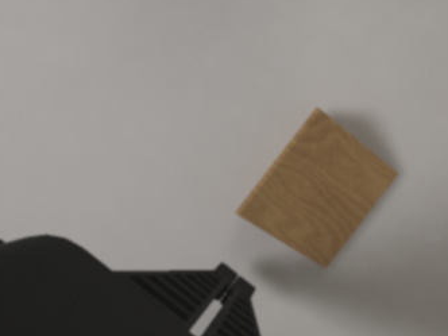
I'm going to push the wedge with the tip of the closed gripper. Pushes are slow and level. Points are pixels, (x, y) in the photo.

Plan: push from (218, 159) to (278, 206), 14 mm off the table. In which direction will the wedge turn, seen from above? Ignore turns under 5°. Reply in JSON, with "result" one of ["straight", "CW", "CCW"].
{"result": "CCW"}
